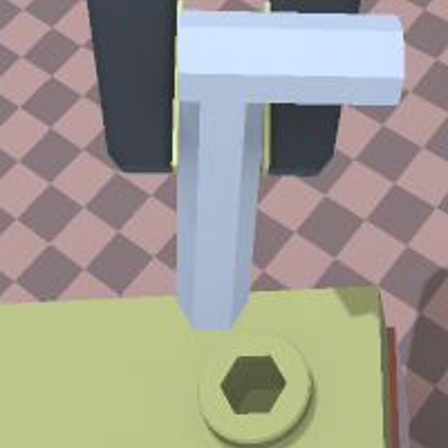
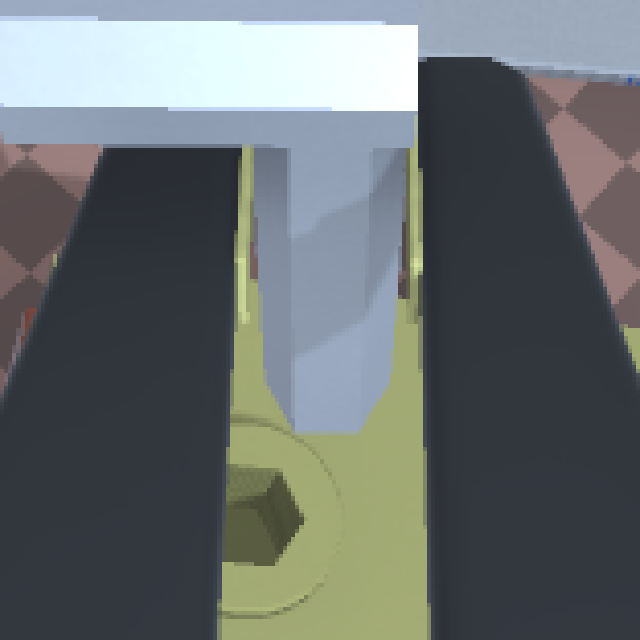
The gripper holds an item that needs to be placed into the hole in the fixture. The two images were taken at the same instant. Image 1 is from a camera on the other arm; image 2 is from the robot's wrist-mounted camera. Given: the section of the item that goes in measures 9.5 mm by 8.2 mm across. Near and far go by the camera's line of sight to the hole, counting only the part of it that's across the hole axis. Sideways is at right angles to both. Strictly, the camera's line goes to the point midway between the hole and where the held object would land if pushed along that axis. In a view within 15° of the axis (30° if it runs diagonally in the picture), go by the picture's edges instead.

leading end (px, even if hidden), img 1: (212, 302)
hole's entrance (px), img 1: (253, 384)
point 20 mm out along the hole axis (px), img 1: (230, 319)
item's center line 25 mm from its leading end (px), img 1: (217, 197)
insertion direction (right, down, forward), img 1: [0.15, 0.70, 0.69]
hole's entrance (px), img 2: (247, 514)
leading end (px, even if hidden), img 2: (327, 383)
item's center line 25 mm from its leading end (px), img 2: (328, 252)
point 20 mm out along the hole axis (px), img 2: (293, 438)
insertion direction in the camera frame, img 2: [-0.25, 0.46, 0.85]
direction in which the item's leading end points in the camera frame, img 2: [-0.05, 0.46, 0.88]
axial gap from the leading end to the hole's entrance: 28.2 mm
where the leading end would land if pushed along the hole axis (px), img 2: (259, 496)
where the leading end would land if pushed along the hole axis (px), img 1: (246, 396)
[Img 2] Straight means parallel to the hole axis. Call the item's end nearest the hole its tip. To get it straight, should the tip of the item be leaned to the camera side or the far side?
Lean it 6° to the camera side.
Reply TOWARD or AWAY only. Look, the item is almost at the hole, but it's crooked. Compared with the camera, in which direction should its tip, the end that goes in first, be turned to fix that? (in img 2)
TOWARD
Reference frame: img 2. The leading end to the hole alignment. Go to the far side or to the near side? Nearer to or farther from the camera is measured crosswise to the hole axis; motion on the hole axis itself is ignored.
near side
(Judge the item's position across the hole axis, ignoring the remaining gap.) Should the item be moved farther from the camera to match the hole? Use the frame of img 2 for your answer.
No
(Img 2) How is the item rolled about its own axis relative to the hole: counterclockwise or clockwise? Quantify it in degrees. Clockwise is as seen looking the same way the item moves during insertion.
2° counterclockwise
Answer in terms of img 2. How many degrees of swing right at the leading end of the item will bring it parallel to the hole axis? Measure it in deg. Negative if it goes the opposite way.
-10
